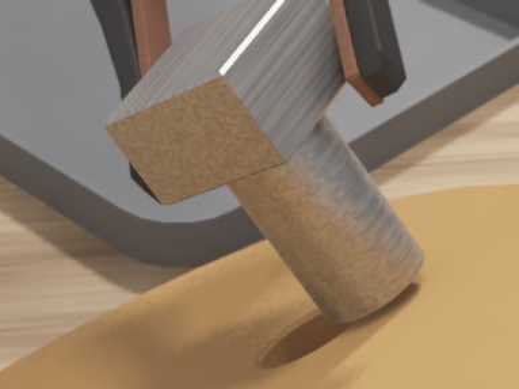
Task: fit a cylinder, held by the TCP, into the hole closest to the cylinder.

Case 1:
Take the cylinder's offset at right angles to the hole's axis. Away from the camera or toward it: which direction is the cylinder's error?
Toward the camera.
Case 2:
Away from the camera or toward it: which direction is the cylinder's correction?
Away from the camera.
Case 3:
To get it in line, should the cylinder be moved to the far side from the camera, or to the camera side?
To the far side from the camera, 4.7 mm.
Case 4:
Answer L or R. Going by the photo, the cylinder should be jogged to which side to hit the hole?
L
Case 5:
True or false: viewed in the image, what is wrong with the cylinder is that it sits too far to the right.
True
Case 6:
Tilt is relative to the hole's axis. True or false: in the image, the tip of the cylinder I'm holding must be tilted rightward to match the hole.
False
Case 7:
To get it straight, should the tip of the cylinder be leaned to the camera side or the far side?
Lean it 7° to the camera side.
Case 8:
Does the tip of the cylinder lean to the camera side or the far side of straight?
It leans to the far side, by 7°.
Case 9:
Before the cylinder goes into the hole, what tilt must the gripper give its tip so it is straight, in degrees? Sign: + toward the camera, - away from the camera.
+7°
